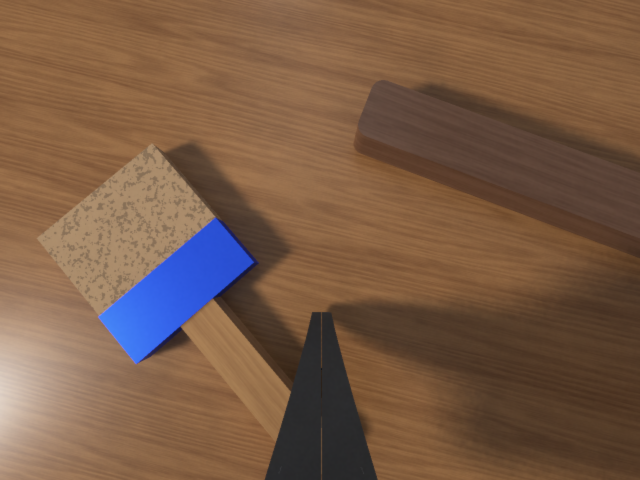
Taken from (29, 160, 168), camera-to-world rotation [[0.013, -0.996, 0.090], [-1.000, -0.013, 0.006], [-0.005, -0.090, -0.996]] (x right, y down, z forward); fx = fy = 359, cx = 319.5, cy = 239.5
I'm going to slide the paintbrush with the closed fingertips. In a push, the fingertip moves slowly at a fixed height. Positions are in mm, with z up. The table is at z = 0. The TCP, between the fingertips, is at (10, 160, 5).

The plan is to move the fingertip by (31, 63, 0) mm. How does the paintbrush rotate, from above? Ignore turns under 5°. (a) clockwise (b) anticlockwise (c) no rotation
b

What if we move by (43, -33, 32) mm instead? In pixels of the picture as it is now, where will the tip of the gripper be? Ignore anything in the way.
(413, 208)

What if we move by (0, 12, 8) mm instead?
(292, 316)
